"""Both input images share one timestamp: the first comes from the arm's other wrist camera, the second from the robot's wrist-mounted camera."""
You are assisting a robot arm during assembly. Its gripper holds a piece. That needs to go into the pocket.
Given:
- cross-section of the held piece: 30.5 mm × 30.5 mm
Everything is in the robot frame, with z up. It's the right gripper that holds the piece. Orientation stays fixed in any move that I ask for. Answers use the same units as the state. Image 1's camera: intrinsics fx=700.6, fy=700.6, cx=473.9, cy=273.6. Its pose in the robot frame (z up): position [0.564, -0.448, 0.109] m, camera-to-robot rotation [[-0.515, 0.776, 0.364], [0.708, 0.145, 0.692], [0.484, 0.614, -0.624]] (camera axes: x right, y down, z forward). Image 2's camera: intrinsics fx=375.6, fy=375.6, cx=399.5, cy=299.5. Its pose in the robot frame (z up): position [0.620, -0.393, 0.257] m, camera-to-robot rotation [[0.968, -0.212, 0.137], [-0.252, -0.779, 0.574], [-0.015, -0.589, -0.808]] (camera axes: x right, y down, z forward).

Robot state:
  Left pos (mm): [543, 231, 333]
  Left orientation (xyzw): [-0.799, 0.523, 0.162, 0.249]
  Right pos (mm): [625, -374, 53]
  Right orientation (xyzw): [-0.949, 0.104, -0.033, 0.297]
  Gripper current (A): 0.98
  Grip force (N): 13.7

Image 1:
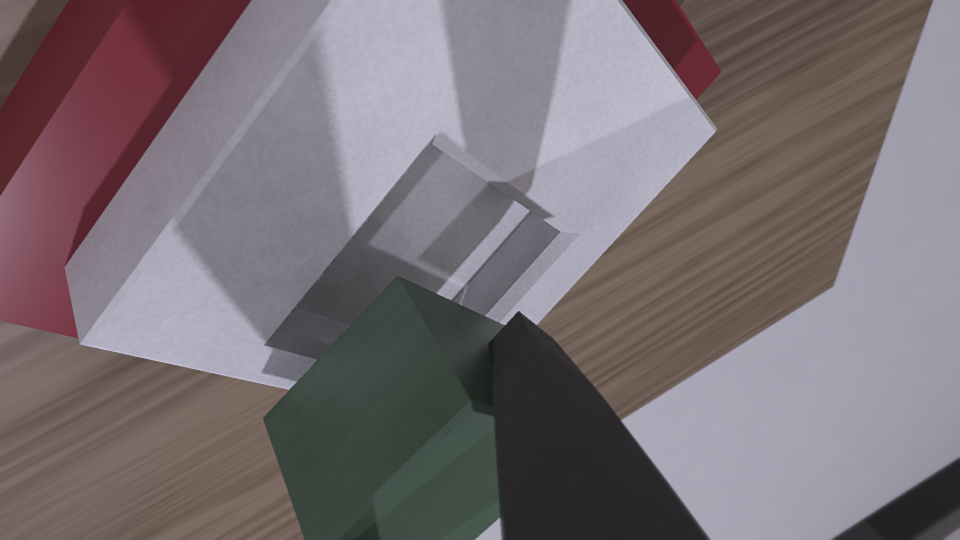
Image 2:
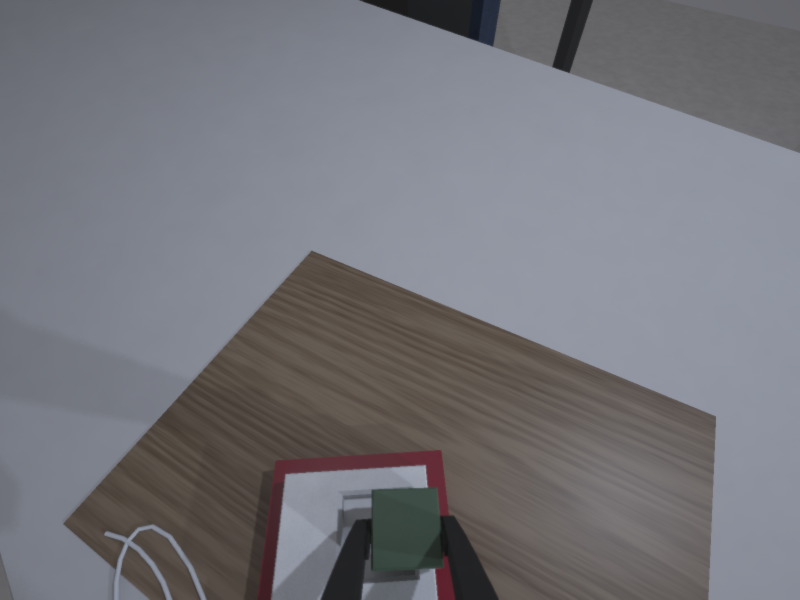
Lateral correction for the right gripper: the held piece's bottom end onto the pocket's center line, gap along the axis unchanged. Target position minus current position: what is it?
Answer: [-13, 3, 0]
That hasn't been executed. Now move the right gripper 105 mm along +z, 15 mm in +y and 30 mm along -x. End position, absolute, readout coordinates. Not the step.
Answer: [595, -359, 158]
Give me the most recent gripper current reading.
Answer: 0.98 A
